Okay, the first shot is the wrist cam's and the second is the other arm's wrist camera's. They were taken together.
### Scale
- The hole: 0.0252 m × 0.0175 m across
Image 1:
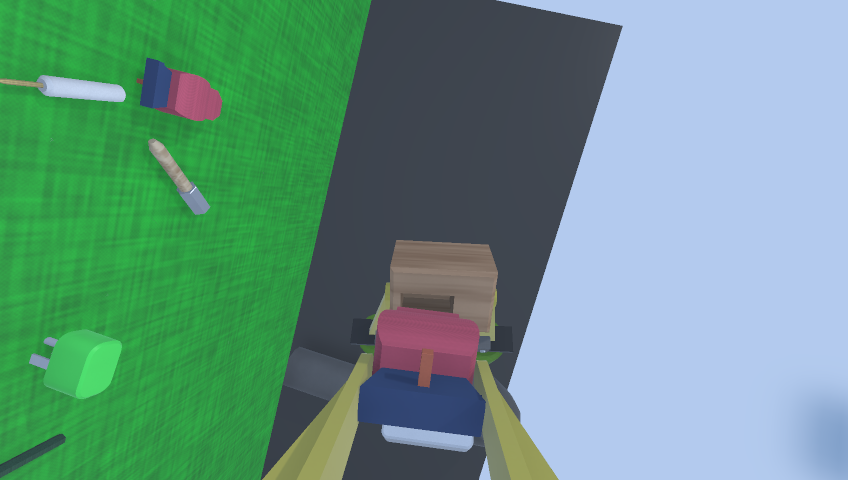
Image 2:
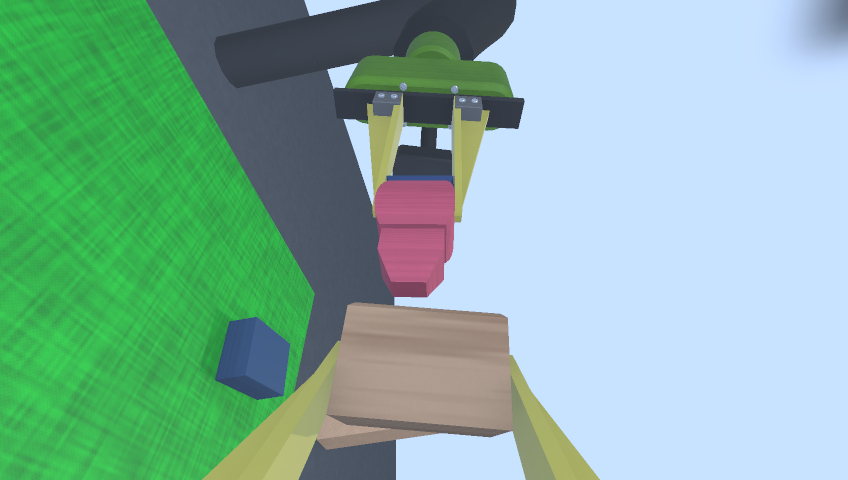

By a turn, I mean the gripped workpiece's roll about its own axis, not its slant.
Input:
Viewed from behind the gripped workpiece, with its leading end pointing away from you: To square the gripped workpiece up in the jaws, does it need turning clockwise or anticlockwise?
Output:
Anticlockwise
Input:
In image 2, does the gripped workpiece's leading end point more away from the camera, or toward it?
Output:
Toward
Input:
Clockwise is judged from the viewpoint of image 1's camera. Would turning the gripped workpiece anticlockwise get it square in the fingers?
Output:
Yes
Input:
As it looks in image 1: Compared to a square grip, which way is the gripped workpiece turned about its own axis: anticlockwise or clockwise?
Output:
Clockwise
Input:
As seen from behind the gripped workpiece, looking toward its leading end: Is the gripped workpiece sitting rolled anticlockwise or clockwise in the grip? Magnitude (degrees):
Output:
4.0° clockwise
